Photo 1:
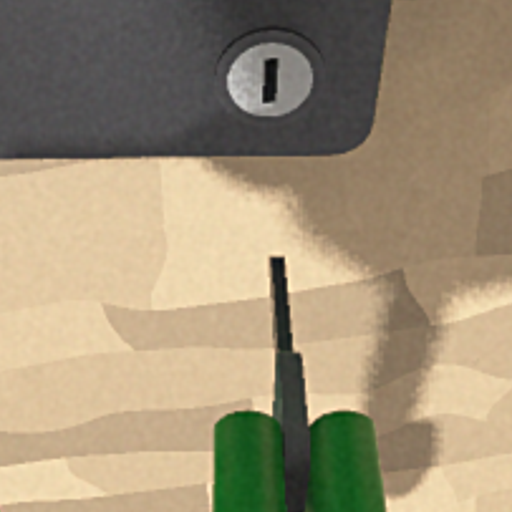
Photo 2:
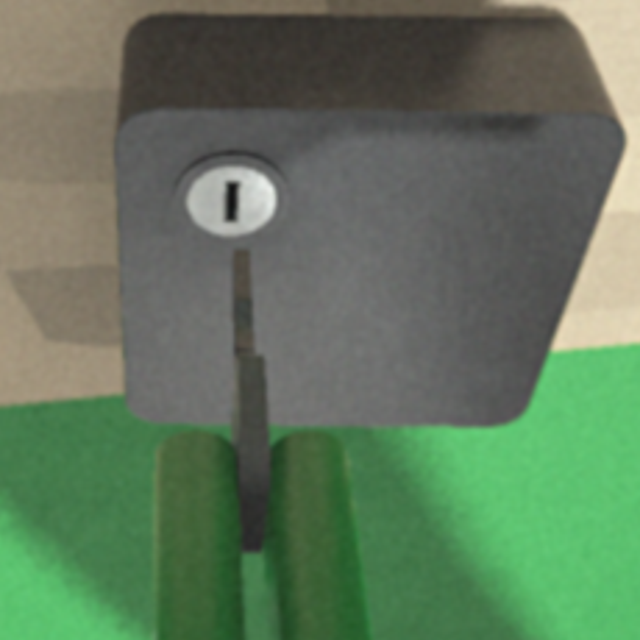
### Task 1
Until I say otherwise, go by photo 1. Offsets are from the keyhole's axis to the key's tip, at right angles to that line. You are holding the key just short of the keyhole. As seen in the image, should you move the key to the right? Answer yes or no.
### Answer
Yes
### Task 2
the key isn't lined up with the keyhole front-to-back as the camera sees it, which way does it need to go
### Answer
forward, toward the camera
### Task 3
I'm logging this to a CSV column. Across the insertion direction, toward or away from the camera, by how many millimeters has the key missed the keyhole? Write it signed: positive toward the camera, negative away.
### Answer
-14.4
